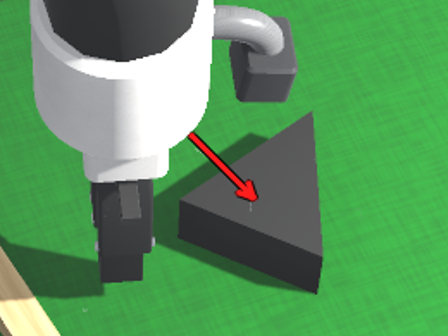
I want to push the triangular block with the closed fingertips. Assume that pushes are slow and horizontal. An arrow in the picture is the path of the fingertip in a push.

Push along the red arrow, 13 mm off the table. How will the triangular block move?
It slides along with almost no turn.
